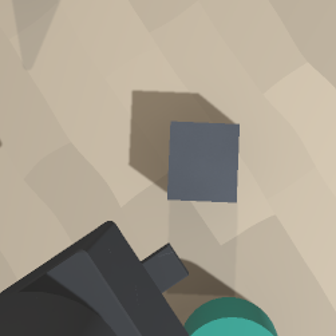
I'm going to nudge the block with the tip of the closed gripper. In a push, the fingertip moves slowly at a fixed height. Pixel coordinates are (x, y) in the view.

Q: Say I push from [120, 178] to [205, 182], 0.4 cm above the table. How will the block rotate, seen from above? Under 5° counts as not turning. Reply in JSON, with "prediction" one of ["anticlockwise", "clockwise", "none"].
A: {"prediction": "anticlockwise"}
